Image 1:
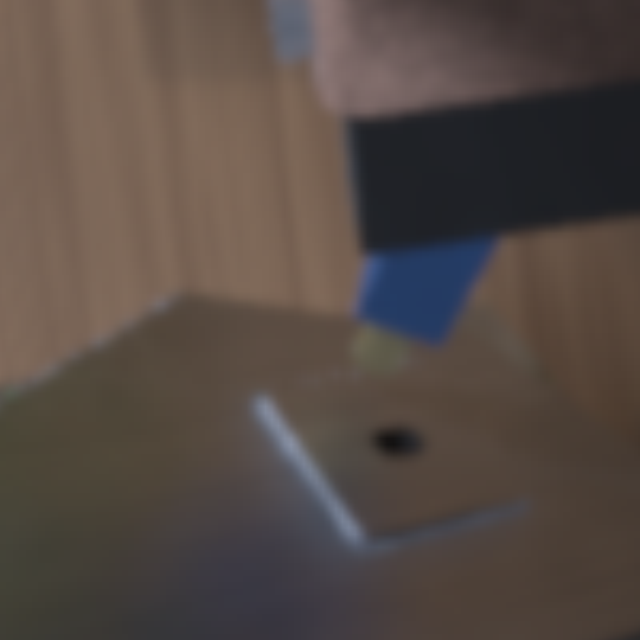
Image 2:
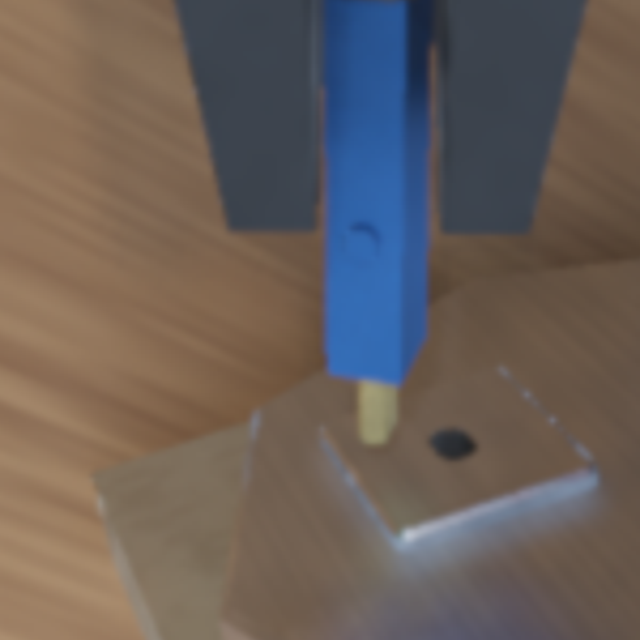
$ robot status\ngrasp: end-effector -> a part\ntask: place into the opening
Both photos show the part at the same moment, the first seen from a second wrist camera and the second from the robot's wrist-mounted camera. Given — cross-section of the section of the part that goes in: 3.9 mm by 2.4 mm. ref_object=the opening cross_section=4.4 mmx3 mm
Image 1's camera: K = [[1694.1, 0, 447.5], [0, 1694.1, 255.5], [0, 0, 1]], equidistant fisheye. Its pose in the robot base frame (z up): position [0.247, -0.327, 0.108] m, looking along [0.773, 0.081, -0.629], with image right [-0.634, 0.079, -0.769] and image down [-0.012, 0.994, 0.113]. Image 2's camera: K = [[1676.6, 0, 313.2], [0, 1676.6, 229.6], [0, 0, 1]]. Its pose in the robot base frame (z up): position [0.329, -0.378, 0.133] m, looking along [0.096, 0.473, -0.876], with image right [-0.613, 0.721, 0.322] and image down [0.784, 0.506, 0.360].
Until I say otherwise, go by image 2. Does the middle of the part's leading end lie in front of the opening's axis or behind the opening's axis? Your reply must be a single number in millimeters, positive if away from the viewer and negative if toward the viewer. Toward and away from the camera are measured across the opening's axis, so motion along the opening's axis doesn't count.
-1.6
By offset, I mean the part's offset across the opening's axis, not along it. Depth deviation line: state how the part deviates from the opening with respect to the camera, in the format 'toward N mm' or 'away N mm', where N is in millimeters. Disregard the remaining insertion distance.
toward 1.6 mm
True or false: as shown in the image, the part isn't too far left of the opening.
False
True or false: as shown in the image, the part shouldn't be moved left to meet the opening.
True
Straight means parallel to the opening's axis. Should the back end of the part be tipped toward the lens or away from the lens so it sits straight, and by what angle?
Away from the lens, 2.5°
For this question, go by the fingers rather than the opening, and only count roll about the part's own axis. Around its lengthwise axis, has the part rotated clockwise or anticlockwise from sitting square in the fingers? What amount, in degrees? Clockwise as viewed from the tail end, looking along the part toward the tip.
Unclear from this view: probably between 37.0° clockwise and 5.0° clockwise. I'd look again from closer, or from another side.
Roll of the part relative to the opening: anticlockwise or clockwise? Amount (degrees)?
Unclear from this view: somewhere between 47.0° clockwise and 15.0° clockwise. A closer look or another angle would help.
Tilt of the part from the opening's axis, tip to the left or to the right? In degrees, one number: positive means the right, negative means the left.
-8.5
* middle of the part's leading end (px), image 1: x=373, y=363
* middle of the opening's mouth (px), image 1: x=398, y=442
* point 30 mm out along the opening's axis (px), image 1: x=549, y=123
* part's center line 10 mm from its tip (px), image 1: x=417, y=278
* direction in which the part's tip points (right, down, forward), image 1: [-0.34, 0.65, 0.67]
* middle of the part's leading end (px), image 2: x=377, y=432
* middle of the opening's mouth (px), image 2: x=452, y=443
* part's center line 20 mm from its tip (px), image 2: x=378, y=186
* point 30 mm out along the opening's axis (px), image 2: x=395, y=69
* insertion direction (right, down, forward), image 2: [0.16, 0.89, 0.43]
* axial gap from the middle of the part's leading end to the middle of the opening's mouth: 3.0 mm
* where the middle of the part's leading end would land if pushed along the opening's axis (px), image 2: x=383, y=467
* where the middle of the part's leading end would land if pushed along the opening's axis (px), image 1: x=361, y=391
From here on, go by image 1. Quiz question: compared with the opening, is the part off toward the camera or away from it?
Away from it
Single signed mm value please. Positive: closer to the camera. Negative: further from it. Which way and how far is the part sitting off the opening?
-3.7
